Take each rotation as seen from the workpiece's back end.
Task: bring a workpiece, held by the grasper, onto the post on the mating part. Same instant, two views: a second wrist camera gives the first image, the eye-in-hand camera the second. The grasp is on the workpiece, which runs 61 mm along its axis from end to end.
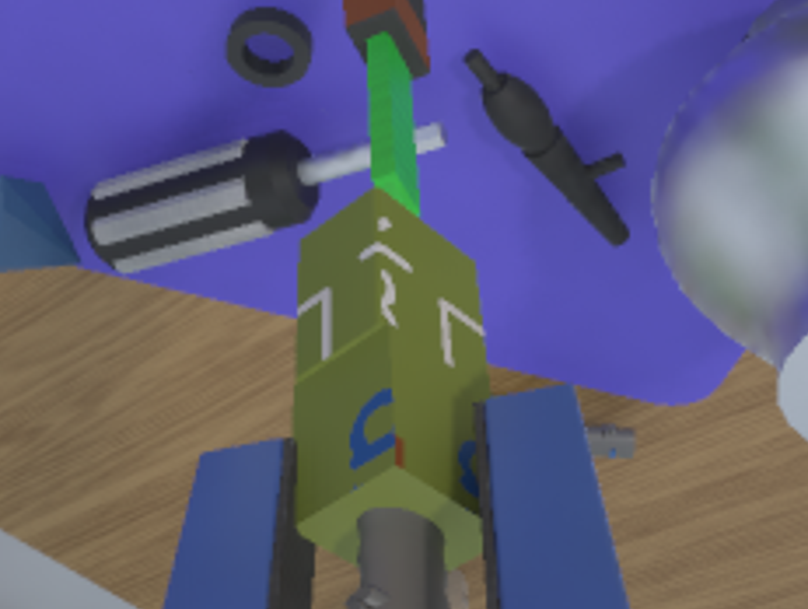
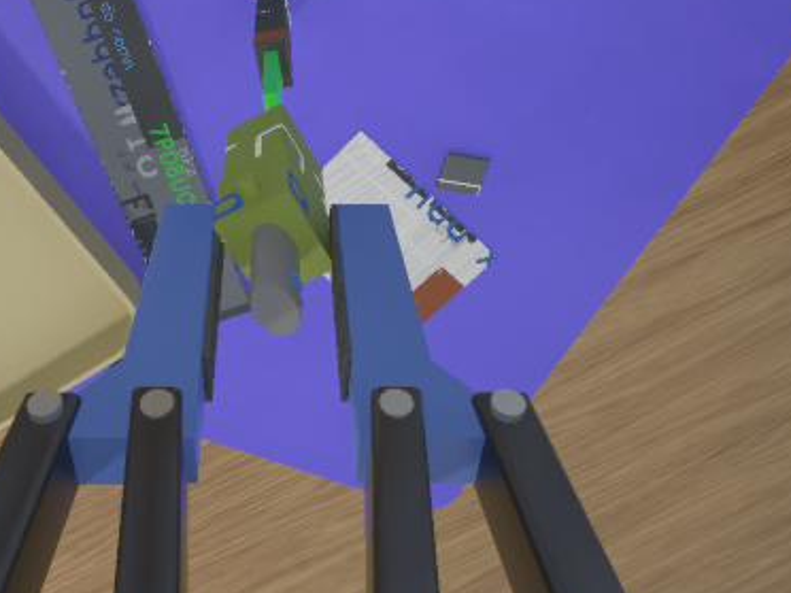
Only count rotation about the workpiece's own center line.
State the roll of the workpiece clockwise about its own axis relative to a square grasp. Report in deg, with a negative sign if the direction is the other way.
-29
